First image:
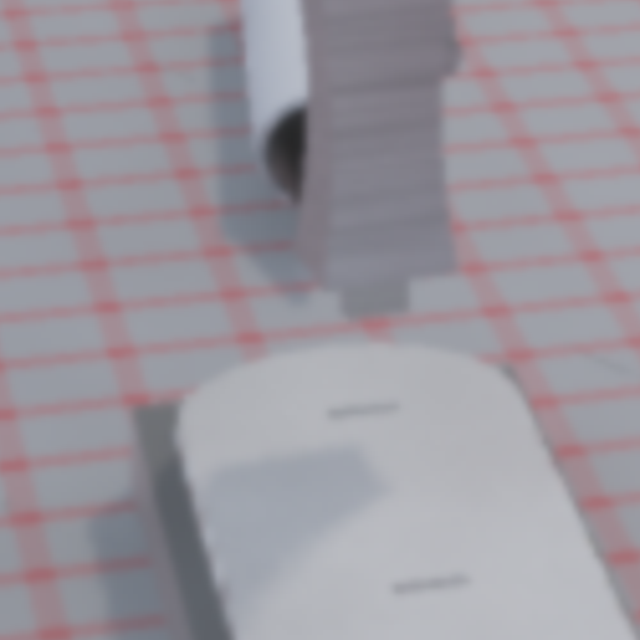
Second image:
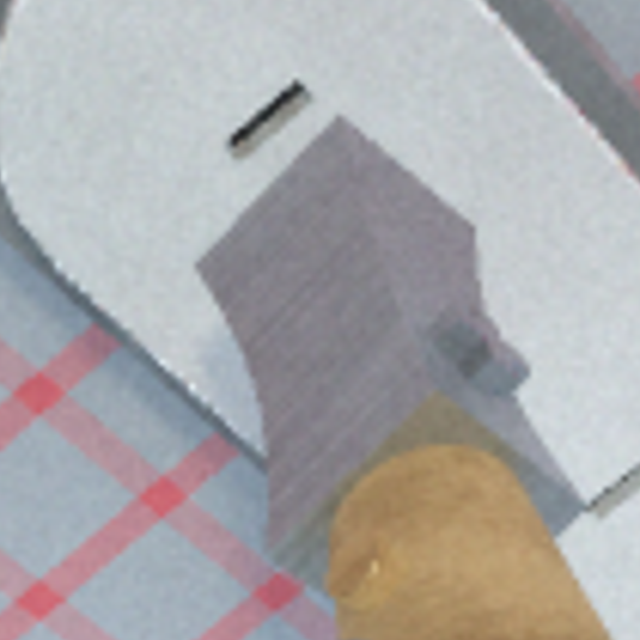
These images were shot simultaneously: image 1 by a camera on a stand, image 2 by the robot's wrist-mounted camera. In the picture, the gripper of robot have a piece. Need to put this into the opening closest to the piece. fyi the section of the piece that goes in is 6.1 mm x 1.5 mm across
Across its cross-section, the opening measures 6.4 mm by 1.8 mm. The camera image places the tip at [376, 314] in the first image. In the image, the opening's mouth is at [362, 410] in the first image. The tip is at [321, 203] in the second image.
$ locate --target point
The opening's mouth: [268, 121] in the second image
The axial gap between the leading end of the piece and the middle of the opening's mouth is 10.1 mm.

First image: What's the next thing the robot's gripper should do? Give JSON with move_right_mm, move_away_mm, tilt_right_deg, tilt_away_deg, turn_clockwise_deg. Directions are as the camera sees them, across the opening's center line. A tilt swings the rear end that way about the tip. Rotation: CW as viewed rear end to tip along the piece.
{"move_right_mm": -1.3, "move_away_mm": 1.3, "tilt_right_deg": 0, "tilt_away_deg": -1, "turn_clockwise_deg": 6}

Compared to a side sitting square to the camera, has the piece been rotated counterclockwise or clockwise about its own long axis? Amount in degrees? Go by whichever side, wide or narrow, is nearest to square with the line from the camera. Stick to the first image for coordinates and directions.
Unclear from this view: probably between 10° clockwise and 26° counterclockwise. I'd look again from closer, or from another side.

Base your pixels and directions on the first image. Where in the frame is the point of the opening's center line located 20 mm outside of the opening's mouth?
[361, 211]

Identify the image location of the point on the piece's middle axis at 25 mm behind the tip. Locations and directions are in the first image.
[374, 61]

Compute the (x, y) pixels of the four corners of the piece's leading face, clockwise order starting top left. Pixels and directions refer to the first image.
[341, 316], [406, 307], [410, 312], [345, 322]

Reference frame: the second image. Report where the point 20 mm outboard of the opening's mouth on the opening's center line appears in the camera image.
[319, 282]

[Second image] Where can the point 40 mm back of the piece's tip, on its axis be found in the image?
[446, 587]

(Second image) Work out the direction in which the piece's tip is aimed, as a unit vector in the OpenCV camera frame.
[-0.21, -0.65, 0.73]

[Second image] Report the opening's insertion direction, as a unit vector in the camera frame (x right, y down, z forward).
[-0.21, -0.66, 0.72]

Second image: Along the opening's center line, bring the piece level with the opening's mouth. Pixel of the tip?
[295, 126]

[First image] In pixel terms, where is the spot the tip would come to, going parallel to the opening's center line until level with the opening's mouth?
[376, 414]
